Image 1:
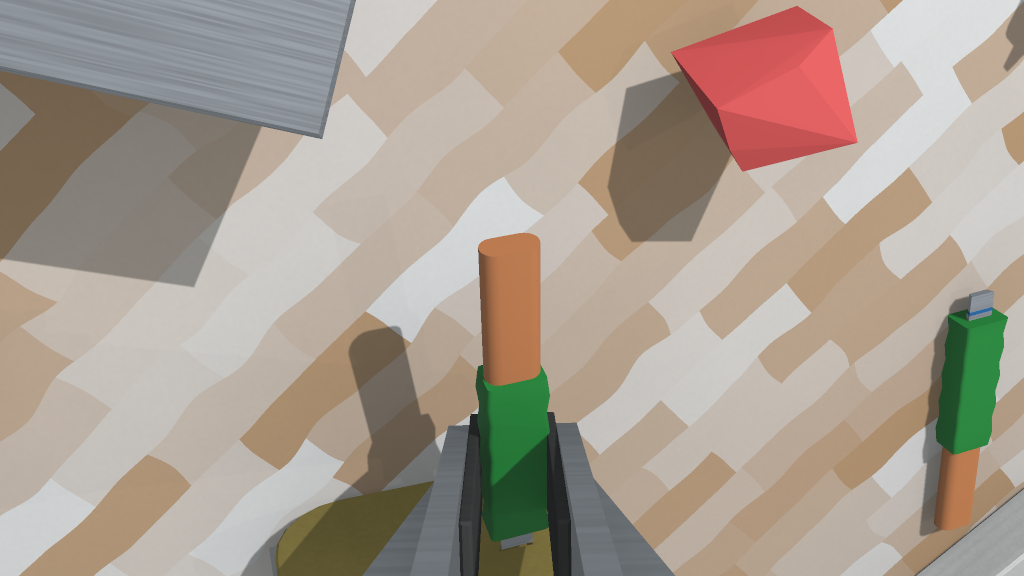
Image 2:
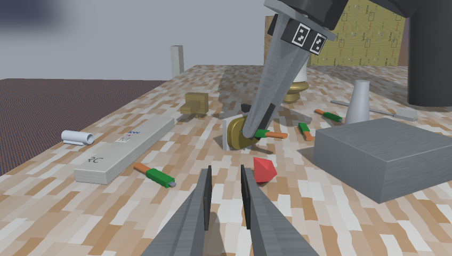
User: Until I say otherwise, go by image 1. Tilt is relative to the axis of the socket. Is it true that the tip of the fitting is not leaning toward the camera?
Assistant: Yes

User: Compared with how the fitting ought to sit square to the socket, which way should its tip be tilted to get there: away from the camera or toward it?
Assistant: Toward it
